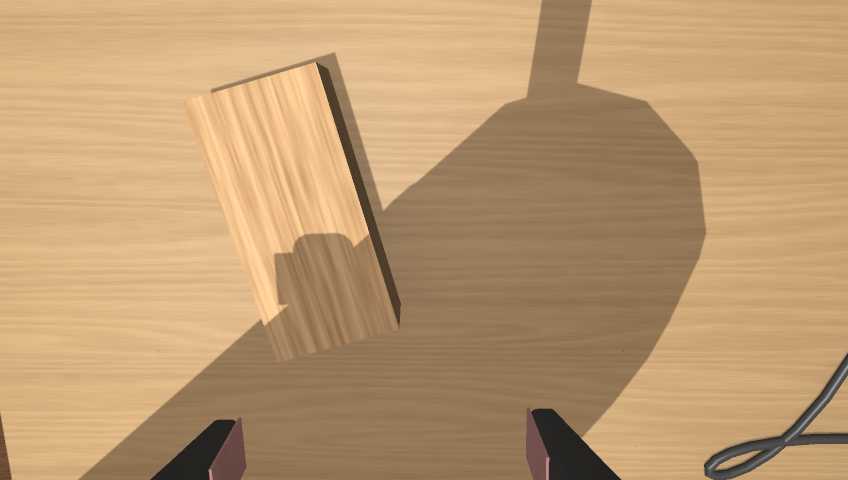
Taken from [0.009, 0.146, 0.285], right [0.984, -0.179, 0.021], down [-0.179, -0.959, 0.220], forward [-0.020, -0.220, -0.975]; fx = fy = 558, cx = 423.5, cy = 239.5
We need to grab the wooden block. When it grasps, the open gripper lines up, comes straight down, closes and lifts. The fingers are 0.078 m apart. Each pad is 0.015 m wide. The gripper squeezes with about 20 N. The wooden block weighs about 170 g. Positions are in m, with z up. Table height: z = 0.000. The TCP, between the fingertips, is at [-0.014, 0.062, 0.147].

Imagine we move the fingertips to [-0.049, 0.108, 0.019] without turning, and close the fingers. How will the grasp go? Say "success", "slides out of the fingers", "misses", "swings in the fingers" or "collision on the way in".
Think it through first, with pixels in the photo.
Open fingertips: [227, 218] and [389, 213]
Their height above the table: 0.019 m
Way in: clear.
The fingers overlap it by 0.017 m from their tips.
Width at the pads: 0.065 m
Once gripped, the pads press on it about 15° from head-on.
Weight: about 170 g
Center of mass: [303, 214], 0.001 m horizontally from the middle of where it's gripped
The pads can hold that.
Answer: success
